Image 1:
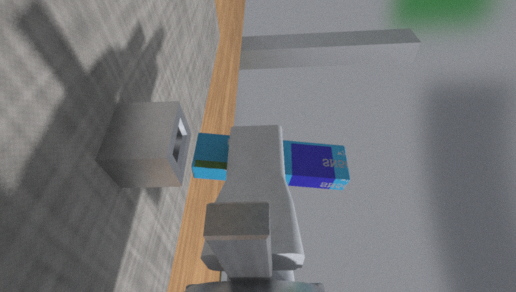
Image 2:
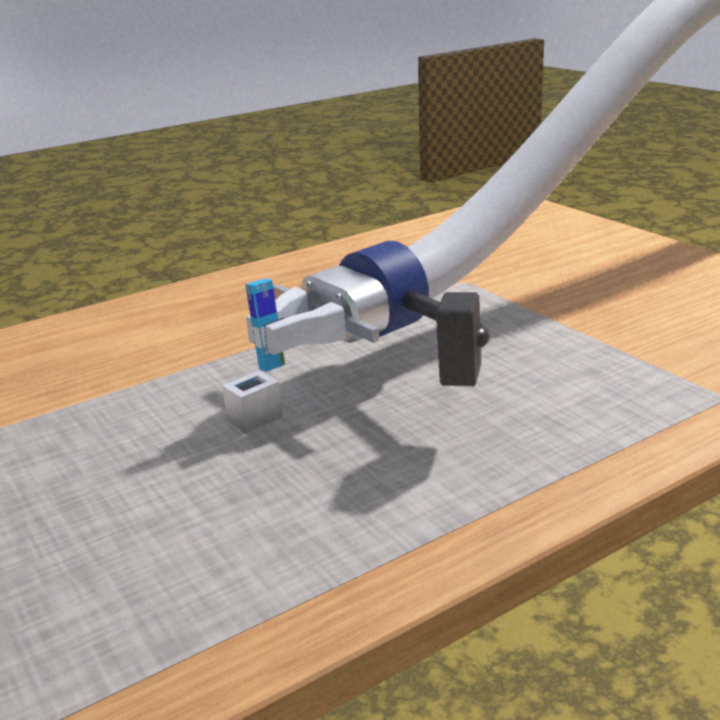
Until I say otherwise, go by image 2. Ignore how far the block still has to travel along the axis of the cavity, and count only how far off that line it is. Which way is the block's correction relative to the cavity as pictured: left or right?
Left
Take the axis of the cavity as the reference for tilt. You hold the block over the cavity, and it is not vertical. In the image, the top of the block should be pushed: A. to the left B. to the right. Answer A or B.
B
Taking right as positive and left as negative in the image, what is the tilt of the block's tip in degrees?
3°
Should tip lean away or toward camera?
away
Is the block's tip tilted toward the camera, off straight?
Yes.
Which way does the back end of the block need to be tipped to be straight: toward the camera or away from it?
The back end needs to be tipped toward the camera.
